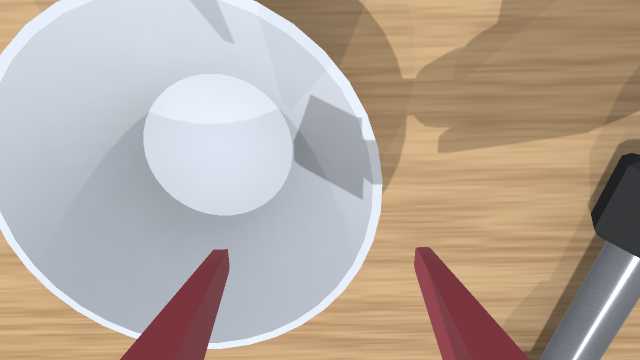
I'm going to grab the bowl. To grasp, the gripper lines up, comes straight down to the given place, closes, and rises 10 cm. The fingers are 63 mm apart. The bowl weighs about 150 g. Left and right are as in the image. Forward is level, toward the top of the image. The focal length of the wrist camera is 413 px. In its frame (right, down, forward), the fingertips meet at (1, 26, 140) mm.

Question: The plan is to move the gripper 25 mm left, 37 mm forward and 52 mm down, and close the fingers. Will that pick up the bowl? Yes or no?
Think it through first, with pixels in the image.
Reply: Open fingertips: (186, 115) and (336, 113)
Their height above the table: 29 mm
Way in: a finger hits the bowl at (351, 120).
Answer: No
